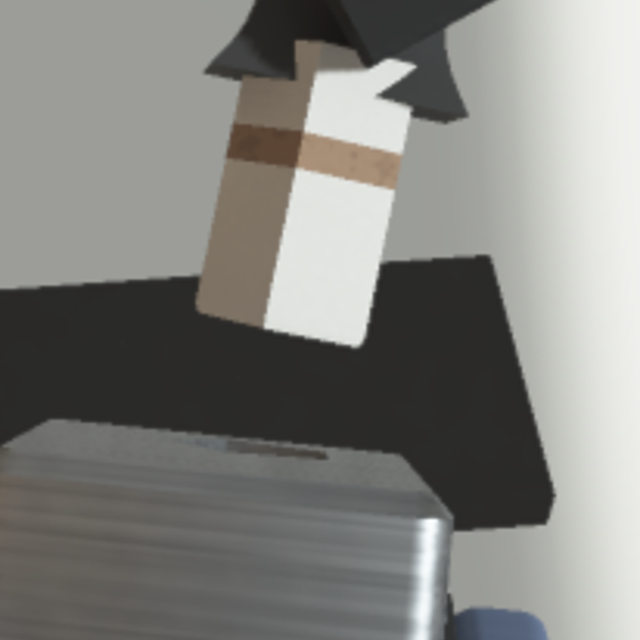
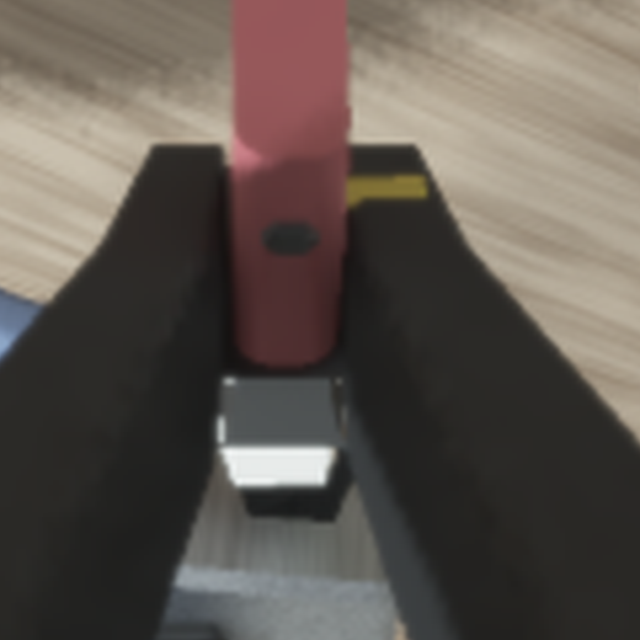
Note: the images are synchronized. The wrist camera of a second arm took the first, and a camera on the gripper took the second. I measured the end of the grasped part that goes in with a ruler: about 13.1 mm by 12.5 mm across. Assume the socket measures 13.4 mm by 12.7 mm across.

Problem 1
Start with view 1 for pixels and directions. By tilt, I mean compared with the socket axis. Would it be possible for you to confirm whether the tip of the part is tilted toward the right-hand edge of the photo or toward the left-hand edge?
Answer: It is tilted toward the left-hand edge.
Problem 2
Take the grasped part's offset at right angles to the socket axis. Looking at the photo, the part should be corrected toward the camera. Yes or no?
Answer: No
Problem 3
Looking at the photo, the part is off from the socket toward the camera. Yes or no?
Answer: Yes
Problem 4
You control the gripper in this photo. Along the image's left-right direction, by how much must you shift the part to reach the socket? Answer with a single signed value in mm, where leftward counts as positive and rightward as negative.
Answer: +1.4 mm
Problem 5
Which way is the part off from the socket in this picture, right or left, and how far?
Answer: Right, 1.4 mm
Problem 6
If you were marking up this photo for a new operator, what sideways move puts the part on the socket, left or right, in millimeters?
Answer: Left, 1.4 mm
